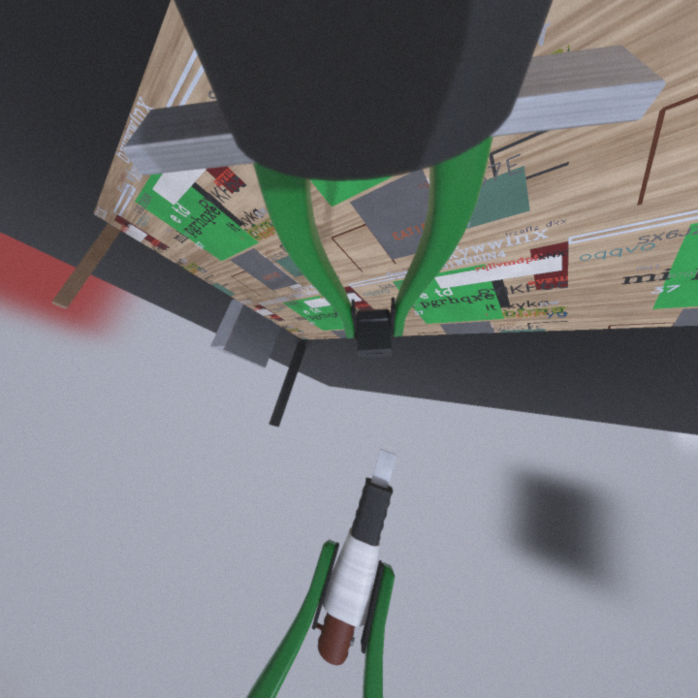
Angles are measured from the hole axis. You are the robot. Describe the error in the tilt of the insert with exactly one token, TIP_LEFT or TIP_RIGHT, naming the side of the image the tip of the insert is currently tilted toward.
TIP_RIGHT
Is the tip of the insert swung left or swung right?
It's swung right.
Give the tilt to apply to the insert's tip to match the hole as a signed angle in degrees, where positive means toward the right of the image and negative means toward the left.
-19°
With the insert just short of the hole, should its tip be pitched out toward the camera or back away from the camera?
Back away from the camera
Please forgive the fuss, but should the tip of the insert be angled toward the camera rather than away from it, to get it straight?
No
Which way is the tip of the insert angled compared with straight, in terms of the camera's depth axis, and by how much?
Toward the camera, 9°
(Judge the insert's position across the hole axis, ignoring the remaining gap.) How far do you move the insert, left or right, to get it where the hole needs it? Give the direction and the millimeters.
4.7 mm left
